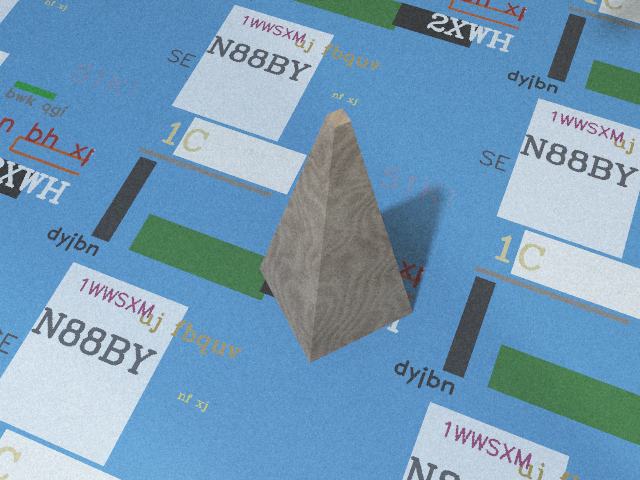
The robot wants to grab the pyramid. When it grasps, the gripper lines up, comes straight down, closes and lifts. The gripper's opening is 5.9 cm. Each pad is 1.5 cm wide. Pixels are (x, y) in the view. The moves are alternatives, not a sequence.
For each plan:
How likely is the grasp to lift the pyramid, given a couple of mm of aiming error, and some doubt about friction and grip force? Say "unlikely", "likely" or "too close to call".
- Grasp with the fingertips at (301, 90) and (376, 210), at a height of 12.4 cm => likely
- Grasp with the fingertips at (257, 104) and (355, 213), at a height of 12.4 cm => too close to call
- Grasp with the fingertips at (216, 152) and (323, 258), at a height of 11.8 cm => unlikely
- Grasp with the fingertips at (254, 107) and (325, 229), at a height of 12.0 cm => unlikely
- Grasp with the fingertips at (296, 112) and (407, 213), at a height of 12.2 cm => likely
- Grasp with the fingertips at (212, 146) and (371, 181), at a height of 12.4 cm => unlikely
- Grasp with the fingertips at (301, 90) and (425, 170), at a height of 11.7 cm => unlikely
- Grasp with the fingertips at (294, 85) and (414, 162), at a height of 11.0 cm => unlikely
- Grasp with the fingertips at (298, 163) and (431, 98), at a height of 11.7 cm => likely
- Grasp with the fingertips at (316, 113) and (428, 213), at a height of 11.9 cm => likely
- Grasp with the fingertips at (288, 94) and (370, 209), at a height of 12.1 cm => likely
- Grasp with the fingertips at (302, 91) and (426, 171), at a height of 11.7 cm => unlikely
